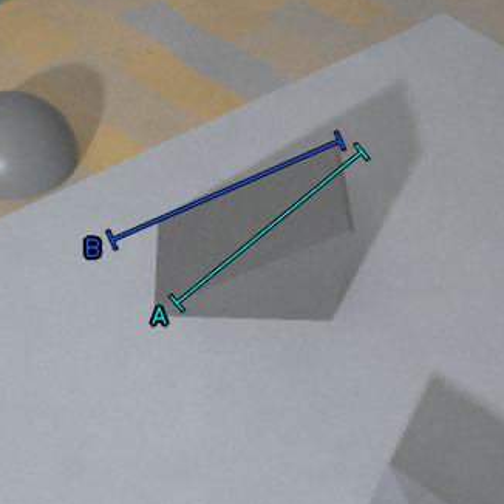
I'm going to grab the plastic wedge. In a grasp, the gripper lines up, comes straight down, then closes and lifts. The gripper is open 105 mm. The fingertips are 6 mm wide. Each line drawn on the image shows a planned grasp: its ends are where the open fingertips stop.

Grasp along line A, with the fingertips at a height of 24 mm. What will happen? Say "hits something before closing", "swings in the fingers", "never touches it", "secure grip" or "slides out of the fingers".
slides out of the fingers
